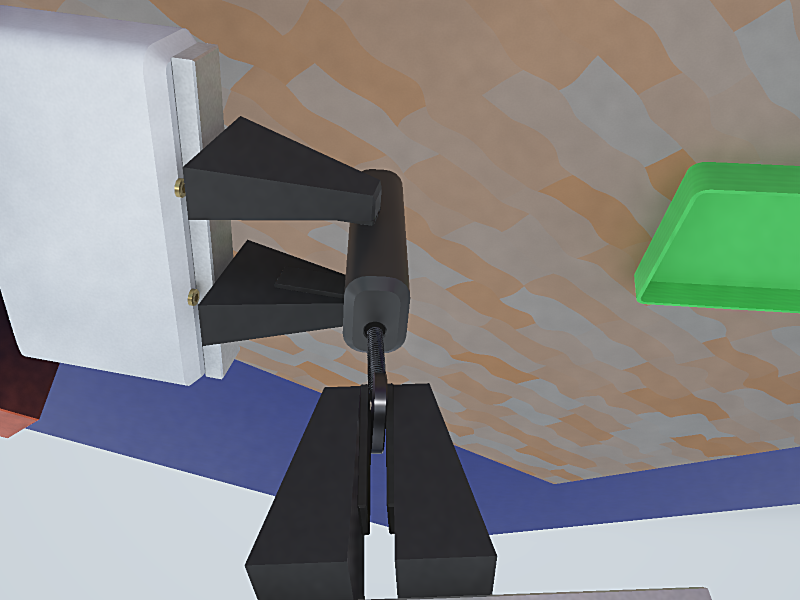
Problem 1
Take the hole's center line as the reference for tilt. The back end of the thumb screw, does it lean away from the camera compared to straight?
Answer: No
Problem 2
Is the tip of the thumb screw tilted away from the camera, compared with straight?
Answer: Yes
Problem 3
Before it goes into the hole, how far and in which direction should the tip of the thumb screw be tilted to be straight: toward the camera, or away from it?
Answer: 8° toward the camera
